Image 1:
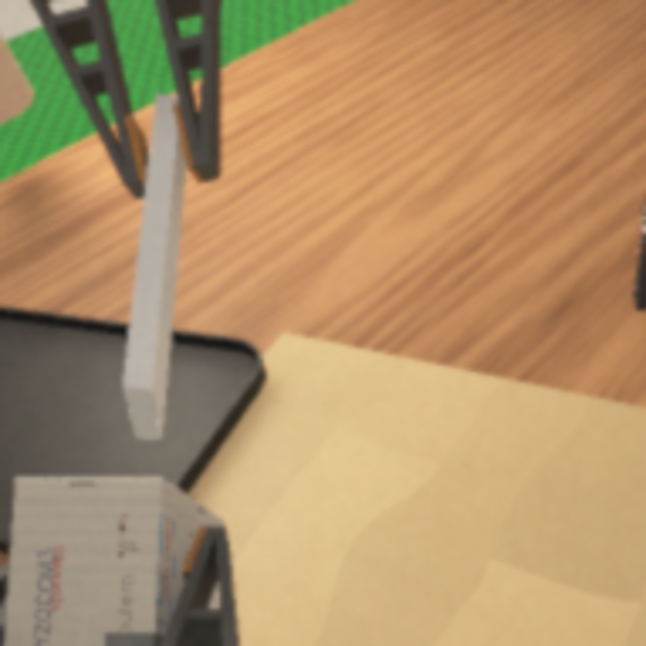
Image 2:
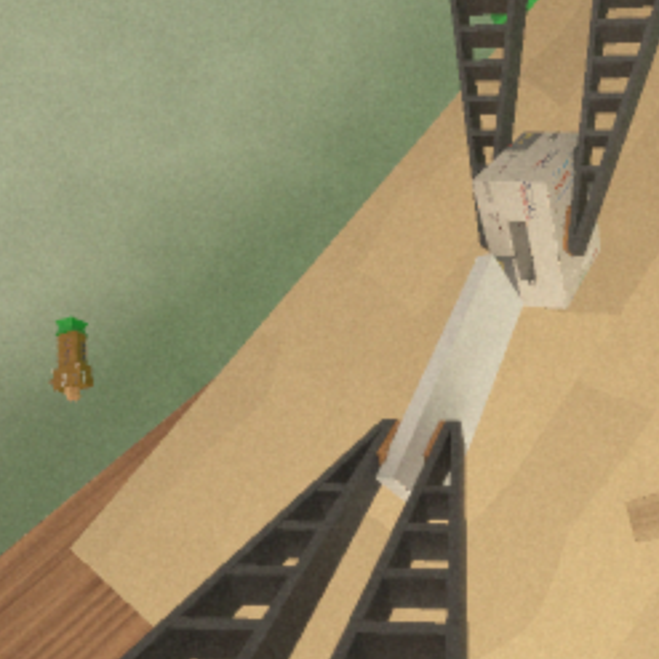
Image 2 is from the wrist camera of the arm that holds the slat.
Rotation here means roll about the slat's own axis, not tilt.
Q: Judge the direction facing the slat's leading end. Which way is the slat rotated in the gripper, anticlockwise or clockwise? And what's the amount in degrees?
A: 19.0° clockwise

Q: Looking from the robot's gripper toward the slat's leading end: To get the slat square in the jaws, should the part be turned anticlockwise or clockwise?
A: Clockwise

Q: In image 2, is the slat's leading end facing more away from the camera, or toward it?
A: Away
